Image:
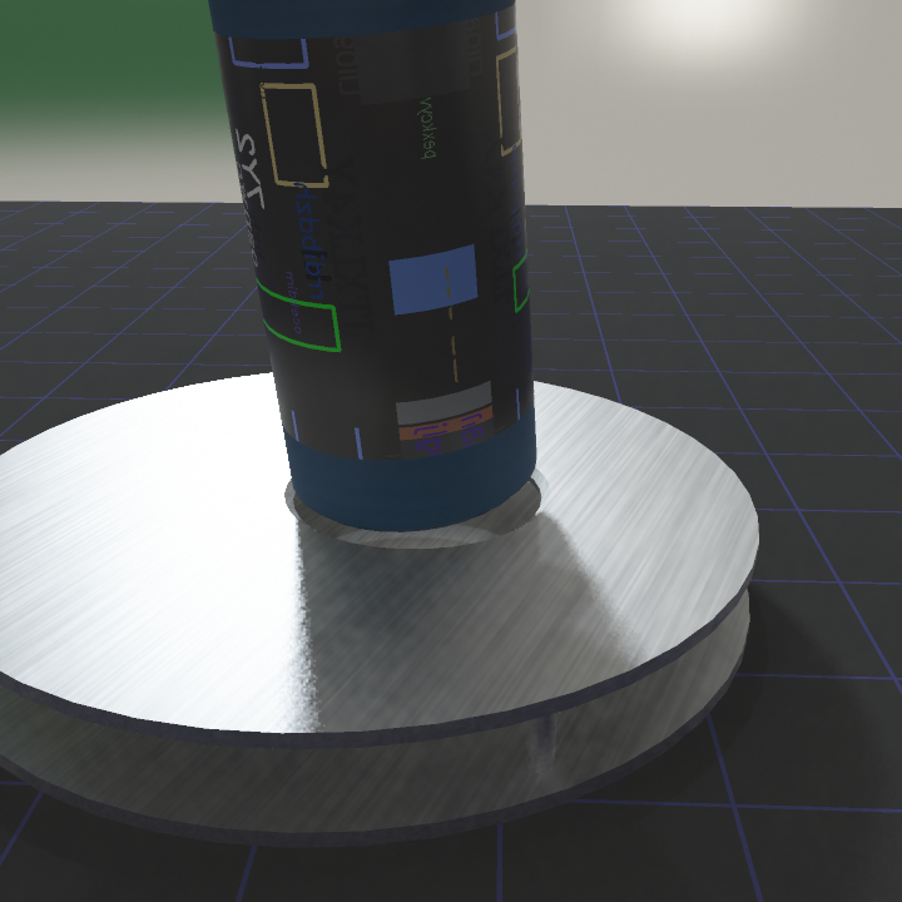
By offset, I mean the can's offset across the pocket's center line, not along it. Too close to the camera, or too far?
Too close.
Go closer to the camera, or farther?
Farther.
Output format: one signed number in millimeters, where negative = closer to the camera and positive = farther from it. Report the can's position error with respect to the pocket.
-2.4
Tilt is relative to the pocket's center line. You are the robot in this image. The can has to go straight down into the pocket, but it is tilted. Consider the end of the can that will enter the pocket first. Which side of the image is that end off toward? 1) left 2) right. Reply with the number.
2
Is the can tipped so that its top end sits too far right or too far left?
left
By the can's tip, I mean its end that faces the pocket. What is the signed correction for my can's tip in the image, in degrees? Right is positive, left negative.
-4.7°
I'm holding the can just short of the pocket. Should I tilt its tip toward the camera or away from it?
Toward the camera.
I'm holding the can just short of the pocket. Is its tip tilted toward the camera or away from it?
Away from the camera.
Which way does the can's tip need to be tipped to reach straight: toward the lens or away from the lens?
Toward the lens, by 6.5°.
